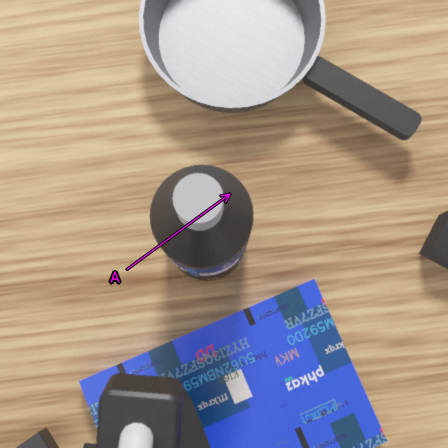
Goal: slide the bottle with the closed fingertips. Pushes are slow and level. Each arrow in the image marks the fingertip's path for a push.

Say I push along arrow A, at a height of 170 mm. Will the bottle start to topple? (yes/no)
yes
